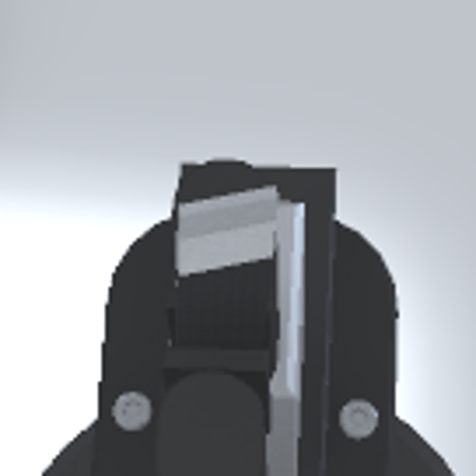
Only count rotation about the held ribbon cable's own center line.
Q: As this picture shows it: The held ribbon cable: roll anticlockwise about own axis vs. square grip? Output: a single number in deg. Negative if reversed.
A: 17.3

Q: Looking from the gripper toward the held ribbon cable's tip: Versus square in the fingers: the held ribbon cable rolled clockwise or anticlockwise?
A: Clockwise

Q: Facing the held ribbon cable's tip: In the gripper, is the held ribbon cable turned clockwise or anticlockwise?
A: Anticlockwise

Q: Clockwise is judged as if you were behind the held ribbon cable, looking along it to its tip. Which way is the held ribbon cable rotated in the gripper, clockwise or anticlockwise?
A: Clockwise
